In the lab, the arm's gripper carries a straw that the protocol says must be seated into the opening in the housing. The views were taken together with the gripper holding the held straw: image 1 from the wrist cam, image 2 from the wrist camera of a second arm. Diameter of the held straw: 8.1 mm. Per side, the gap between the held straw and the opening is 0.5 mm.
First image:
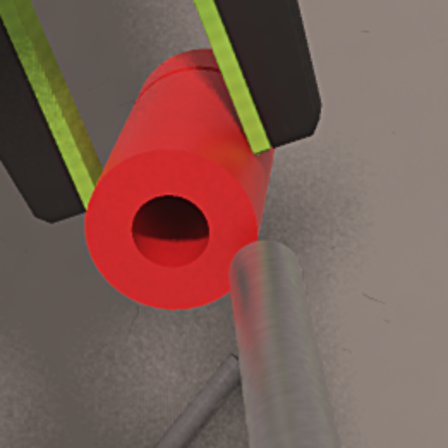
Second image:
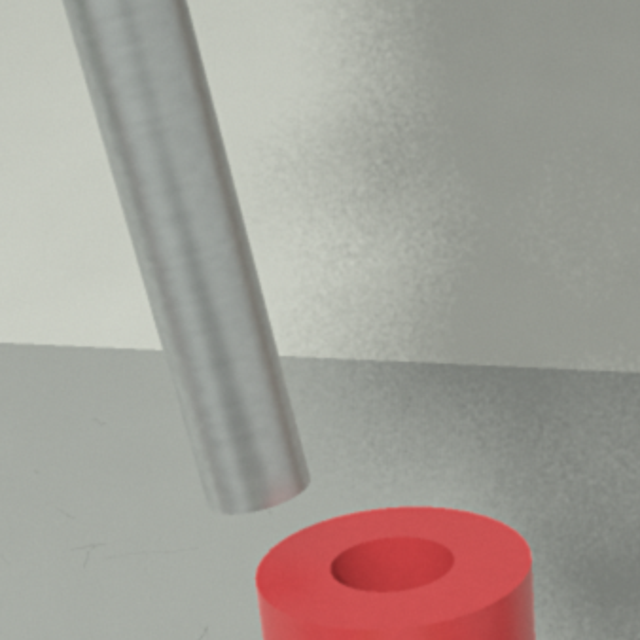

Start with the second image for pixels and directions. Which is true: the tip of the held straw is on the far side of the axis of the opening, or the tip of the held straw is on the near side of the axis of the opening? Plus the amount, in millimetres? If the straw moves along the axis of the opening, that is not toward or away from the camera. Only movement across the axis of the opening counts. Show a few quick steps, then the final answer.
The second image: leading end at (258, 491), opening at (391, 563)
The first image: leading end at (264, 273), opening at (170, 231)
Let g be the gap along the axis, d the offset away from the second image's camera, and s the offset to the right in the second image
s ≈ -9.3 mm
In the second image it looks 6.4 mm out along the axis: 0.9 g + 0.44 d + 0.02 s = 6.4
In the first image it looks 11.6 mm across the axis (right is positive): 0.63 d - 0.78 s = 11.6
Solving: g = 3.9 mm, d = 6.9 mm
Answer: far side, 6.9 mm

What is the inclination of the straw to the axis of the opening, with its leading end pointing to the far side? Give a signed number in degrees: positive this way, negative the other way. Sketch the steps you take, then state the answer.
If it were straight, the straw would be seen about 67° from end-on
It's seen about 70° from end-on
Its tail end leans 70 - 67 = 3° to the far side, so its leading end points to the near side
Answer: -3

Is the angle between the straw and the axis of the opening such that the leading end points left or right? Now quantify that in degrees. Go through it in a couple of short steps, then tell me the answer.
Leading end at (258, 491)
30 mm back along its center line: (151, 97)
If it were straight, that would be at (207, 88)
The difference has a component of 58.4 px left
At about 14.56 px/mm, that's 58.4 / 14.56 = 4.0 mm
Its tail end leans asin(4.0 / 30) = 8° that way, so its leading end points right
Answer: right, 8 degrees
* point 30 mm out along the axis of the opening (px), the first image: (132, 348)
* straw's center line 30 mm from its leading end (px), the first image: (286, 398)
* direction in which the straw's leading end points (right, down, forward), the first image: [0.03, -0.44, 0.90]
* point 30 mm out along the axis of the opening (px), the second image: (354, 150)
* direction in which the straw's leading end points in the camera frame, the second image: [0.25, 0.88, 0.39]
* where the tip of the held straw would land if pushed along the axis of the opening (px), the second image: (264, 537)
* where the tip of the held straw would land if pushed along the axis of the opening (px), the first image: (266, 259)

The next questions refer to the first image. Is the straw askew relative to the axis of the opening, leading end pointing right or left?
left

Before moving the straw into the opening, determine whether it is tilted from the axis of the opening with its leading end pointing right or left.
left
